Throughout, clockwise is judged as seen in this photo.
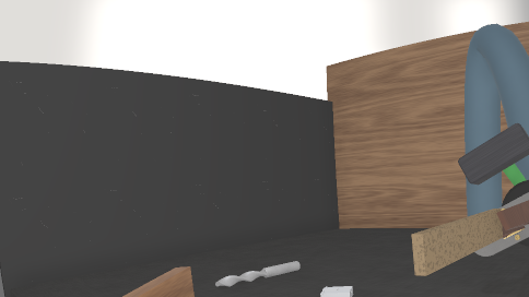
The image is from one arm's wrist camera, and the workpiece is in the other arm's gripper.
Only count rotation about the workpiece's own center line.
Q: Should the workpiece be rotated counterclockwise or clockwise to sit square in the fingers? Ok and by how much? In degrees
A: counterclockwise, 26°
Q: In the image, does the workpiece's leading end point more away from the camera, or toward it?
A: toward
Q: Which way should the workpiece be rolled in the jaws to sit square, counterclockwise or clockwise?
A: counterclockwise
